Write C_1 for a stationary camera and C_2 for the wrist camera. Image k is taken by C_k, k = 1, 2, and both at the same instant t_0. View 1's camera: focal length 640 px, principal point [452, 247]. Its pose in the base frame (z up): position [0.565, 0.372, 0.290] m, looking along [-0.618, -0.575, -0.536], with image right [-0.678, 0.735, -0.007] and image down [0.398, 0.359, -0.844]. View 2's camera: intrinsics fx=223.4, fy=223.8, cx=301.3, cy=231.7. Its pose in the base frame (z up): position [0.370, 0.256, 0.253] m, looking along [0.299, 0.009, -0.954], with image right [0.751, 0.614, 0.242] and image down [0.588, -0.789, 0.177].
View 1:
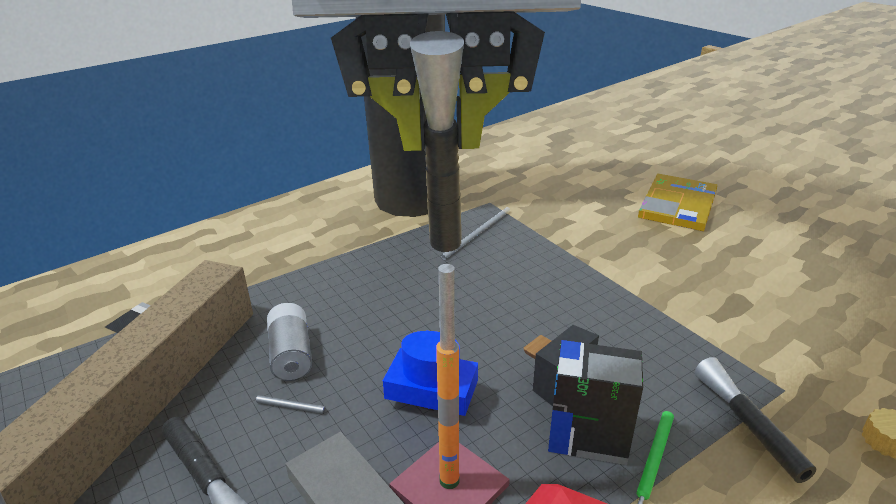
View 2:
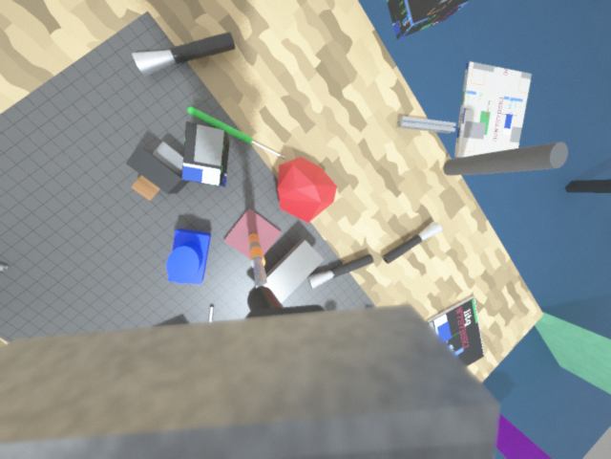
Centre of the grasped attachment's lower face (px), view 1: [445, 241]
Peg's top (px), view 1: [446, 268]
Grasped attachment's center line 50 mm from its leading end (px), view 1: [441, 136]
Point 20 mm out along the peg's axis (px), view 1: [445, 226]
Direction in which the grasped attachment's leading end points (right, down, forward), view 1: [0.03, 0.74, 0.68]
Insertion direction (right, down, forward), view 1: [0.01, 0.84, 0.54]
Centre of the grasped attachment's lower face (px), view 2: [260, 298]
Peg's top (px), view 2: [262, 287]
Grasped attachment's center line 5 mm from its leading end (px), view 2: [263, 303]
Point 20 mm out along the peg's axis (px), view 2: [265, 306]
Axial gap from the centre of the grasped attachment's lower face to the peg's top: 11.8 mm
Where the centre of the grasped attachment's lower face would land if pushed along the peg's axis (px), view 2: [259, 288]
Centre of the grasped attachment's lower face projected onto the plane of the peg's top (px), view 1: [446, 265]

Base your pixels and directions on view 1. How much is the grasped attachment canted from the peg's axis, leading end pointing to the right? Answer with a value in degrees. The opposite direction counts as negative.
+1

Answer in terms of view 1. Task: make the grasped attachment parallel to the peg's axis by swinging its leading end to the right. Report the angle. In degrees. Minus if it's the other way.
-1

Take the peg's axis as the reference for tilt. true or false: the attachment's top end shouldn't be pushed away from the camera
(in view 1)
false

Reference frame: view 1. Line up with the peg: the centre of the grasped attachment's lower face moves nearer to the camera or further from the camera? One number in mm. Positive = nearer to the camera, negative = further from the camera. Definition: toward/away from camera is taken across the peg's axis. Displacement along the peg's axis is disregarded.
+1.7

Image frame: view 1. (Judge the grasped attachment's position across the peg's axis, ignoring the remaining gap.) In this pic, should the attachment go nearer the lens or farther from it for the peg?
Nearer

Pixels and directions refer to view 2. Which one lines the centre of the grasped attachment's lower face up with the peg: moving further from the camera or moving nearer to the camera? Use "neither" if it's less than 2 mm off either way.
neither

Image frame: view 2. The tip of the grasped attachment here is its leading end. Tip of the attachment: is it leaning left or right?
Left.
